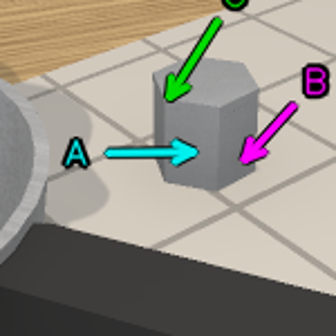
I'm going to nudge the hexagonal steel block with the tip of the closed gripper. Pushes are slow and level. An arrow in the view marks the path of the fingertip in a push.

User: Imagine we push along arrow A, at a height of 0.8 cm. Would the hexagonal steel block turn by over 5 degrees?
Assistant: Yes.
